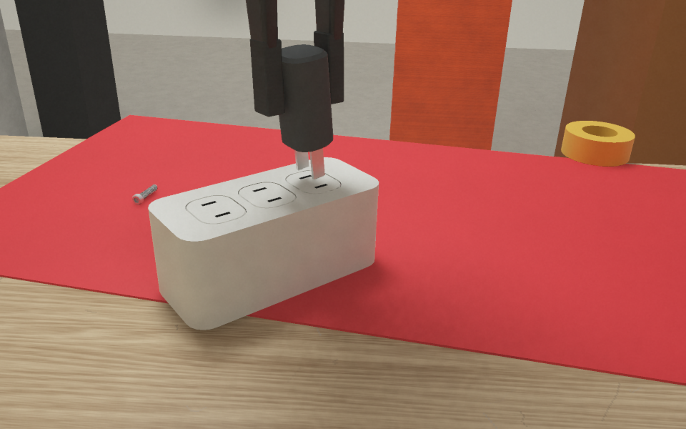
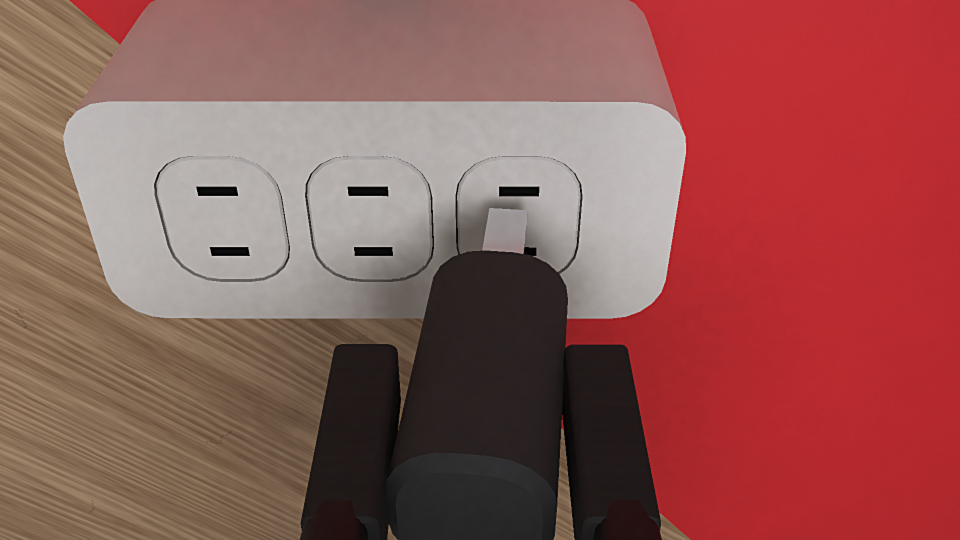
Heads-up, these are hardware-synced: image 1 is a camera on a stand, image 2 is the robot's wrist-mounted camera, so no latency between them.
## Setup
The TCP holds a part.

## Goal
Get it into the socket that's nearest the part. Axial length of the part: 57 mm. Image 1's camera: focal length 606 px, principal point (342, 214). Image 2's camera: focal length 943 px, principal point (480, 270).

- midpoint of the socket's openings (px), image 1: (313, 181)
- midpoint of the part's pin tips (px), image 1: (310, 172)
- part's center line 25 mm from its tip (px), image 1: (305, 122)
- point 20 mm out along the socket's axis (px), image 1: (313, 141)
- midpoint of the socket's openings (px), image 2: (518, 222)
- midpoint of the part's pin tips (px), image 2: (508, 242)
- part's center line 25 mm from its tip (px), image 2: (493, 344)
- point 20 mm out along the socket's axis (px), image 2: (522, 298)
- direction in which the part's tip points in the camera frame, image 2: [0.11, -0.62, 0.77]
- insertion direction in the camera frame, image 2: [0.00, -0.63, 0.78]
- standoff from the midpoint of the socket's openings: 5.0 mm
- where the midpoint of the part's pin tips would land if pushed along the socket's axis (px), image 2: (507, 225)
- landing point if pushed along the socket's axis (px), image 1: (310, 182)
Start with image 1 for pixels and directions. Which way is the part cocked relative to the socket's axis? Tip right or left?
right
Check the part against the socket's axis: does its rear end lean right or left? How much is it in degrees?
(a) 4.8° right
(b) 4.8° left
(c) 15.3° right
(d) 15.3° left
b
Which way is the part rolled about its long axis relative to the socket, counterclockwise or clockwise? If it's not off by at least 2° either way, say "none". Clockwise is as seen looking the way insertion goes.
none
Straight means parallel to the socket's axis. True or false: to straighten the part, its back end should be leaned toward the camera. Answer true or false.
false
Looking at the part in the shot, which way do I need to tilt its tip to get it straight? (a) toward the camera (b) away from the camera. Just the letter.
a
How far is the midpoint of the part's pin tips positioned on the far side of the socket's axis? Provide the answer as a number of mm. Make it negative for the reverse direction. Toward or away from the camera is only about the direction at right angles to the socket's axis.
-1.5
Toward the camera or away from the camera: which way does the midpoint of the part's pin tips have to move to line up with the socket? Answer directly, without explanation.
away
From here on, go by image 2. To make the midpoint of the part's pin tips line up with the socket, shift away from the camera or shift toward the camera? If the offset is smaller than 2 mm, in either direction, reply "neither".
neither
